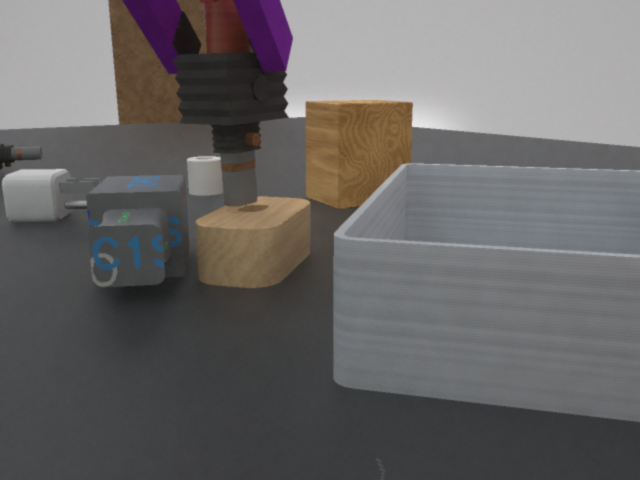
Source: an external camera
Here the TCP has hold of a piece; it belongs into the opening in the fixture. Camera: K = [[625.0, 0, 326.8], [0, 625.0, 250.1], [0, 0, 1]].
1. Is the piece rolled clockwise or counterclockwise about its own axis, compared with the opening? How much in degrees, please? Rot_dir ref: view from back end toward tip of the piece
Clockwise, 19.7°
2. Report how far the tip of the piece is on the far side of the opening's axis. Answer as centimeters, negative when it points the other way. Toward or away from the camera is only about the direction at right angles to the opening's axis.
-0.69
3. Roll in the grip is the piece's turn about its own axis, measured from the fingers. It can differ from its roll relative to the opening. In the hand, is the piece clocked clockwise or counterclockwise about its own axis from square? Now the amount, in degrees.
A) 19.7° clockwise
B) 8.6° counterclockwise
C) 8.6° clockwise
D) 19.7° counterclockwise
A
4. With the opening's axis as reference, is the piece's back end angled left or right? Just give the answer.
Left
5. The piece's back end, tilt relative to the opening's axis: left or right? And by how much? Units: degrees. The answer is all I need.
Left, 1.7°
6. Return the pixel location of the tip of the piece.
(241, 202)
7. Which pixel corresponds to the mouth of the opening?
(253, 207)
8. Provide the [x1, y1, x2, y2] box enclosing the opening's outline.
[238, 204, 268, 211]
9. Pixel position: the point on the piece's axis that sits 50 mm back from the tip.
(232, 78)
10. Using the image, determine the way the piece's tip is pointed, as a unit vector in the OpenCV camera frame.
[0.03, 0.96, 0.29]
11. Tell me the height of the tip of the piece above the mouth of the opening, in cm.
0.37 cm
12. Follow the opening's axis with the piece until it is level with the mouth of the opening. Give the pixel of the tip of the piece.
(241, 211)
